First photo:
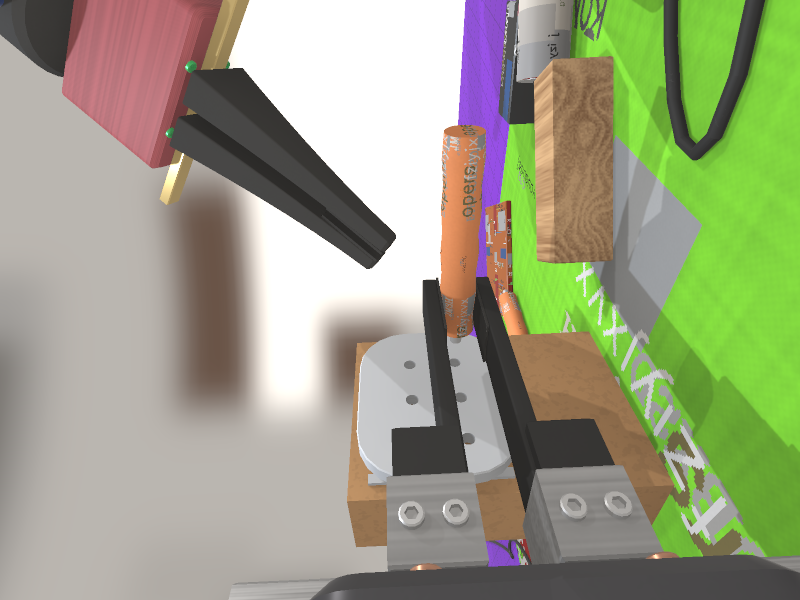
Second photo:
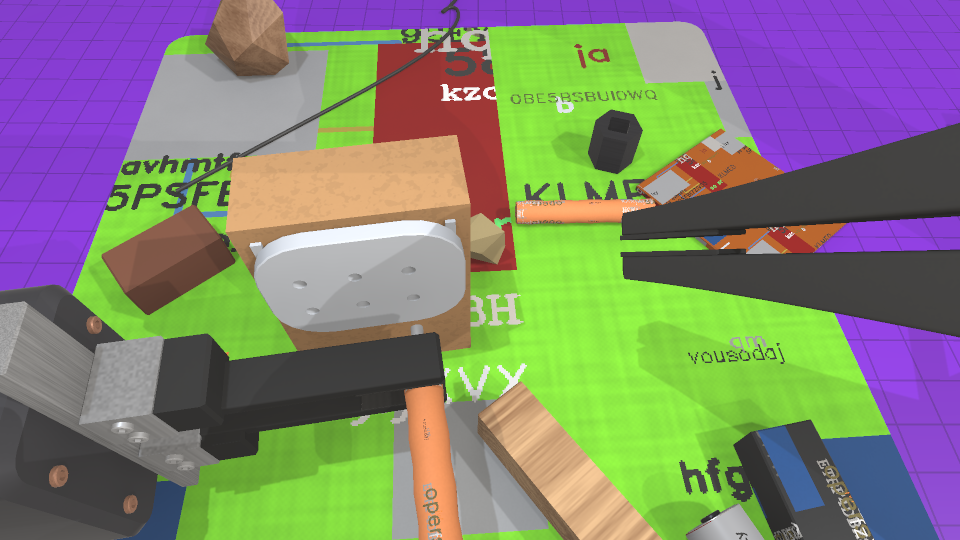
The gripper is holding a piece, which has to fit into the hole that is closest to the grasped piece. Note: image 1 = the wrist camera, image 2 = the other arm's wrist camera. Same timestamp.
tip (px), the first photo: (455, 340)
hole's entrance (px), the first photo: (454, 362)
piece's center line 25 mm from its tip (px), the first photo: (458, 280)
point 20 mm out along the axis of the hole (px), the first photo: (456, 319)
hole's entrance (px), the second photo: (413, 297)
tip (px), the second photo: (416, 327)
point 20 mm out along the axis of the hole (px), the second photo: (419, 353)
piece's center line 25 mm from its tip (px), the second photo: (425, 403)
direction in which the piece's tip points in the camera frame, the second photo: [-0.16, -0.83, 0.54]
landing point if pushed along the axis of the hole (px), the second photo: (413, 297)
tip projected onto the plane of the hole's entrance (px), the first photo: (454, 362)

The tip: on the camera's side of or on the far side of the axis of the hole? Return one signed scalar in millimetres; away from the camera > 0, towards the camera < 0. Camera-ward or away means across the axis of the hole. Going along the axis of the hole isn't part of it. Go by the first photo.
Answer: 0.0

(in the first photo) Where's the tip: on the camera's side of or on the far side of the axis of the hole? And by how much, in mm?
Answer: 0.0 mm
